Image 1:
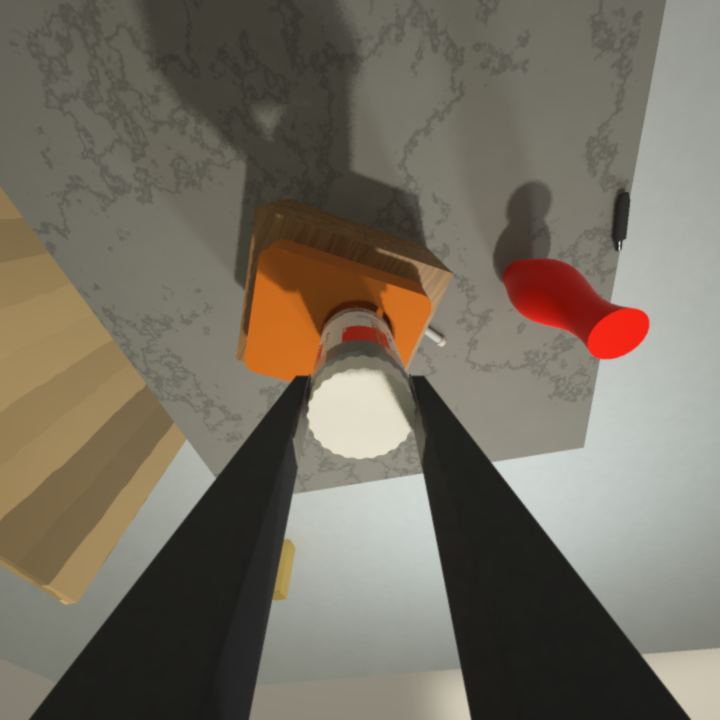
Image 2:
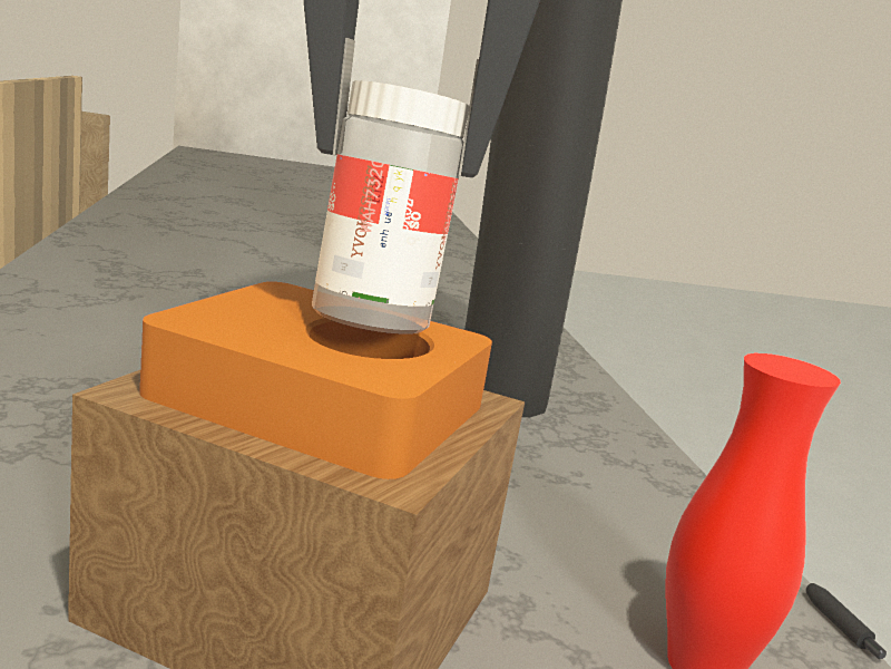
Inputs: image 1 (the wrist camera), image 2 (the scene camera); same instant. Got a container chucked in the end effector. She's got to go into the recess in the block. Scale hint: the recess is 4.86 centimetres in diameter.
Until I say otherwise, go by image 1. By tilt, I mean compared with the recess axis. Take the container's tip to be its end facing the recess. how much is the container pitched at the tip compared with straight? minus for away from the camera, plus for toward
-6.4°
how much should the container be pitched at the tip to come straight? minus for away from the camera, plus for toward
+6.4°
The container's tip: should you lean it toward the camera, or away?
toward
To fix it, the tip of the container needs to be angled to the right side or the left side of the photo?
It needs to be angled to the right side.
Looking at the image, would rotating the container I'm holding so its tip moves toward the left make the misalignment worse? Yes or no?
Yes
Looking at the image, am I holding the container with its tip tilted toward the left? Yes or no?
Yes
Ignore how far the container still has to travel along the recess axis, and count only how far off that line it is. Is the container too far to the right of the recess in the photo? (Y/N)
N
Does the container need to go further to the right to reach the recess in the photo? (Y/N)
Y
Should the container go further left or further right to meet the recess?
right
